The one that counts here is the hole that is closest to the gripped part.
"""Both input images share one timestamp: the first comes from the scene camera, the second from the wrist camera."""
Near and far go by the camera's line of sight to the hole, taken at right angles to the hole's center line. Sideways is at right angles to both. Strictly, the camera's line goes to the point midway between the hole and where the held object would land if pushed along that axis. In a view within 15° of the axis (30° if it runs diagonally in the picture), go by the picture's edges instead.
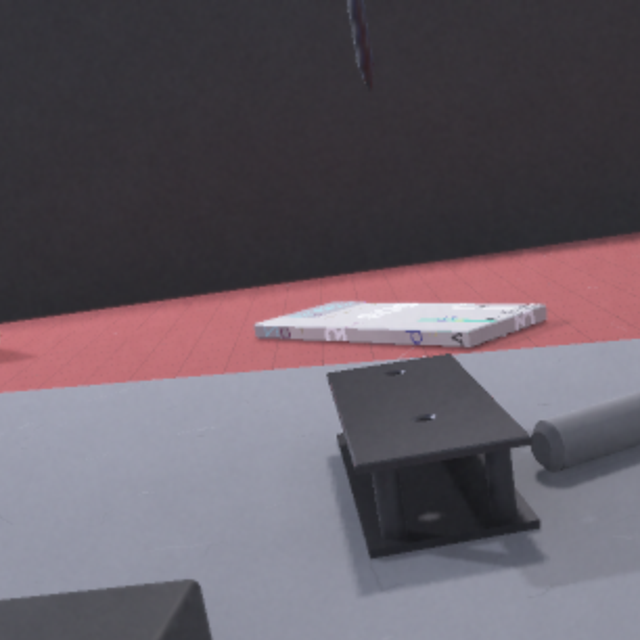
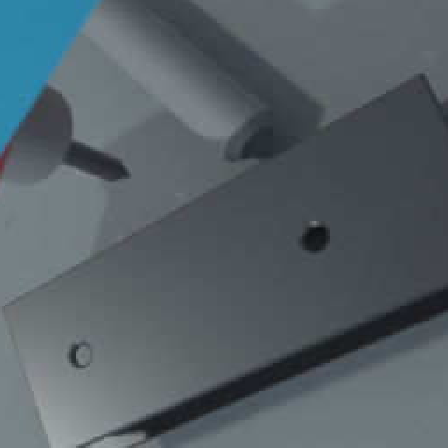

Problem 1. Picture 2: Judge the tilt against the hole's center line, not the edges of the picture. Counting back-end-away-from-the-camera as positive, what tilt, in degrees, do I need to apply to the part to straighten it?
3 degrees
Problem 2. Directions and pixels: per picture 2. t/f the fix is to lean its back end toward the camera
false
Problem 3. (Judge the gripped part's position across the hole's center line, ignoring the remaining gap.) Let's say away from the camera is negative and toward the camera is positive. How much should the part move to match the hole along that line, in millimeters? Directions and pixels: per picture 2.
-1.2 mm
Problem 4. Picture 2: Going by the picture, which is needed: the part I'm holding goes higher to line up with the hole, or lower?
higher
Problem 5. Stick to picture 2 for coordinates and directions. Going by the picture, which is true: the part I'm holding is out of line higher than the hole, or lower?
lower
